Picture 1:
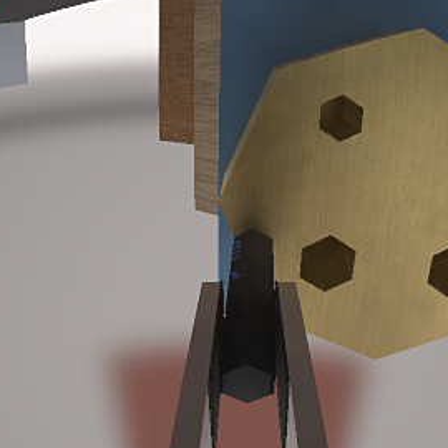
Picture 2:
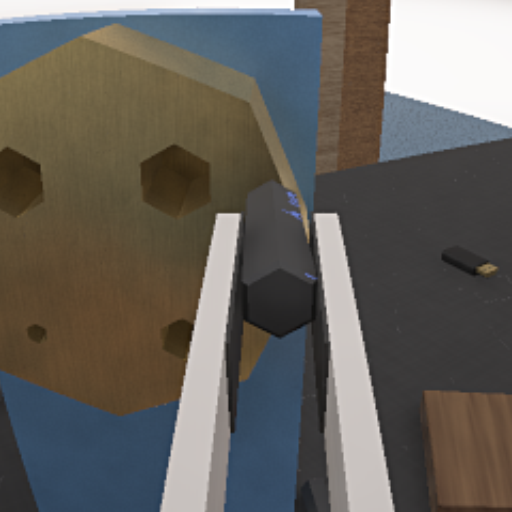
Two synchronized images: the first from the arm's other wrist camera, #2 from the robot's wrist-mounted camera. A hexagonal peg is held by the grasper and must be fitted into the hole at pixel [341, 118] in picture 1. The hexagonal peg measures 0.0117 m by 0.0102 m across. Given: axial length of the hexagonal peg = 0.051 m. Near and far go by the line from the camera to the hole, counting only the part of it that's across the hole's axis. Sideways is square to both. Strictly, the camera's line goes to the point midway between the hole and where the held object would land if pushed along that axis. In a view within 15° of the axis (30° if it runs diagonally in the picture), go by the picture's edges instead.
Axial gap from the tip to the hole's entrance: 0.7 mm
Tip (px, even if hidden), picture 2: (271, 205)
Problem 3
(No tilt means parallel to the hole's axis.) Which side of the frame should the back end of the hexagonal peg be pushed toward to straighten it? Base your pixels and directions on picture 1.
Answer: Right
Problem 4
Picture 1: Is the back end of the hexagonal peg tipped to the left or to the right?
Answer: left
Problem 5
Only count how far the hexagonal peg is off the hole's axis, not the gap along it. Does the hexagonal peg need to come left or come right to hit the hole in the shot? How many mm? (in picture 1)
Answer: Right, 32.3 mm
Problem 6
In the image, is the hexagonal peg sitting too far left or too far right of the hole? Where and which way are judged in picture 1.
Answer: Left
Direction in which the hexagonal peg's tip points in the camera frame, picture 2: [-0.03, -0.36, 0.93]
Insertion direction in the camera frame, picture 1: [0.00, -0.53, 0.85]
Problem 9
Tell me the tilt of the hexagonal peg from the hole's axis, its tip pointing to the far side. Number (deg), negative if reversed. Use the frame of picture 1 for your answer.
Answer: -6
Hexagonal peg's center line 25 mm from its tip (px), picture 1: (250, 301)
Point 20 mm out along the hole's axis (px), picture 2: (171, 392)
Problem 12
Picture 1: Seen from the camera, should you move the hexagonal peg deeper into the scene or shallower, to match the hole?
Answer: Shallower
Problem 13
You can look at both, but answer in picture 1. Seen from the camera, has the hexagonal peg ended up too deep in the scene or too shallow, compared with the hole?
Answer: Too deep
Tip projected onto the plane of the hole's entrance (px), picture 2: (271, 204)
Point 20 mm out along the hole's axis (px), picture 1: (358, 130)
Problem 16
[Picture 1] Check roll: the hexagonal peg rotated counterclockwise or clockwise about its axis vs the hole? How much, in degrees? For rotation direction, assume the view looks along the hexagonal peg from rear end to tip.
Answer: 2° counterclockwise
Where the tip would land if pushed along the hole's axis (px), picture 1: (253, 245)
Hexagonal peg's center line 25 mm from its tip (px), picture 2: (274, 242)
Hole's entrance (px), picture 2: (183, 340)
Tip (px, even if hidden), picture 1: (253, 246)
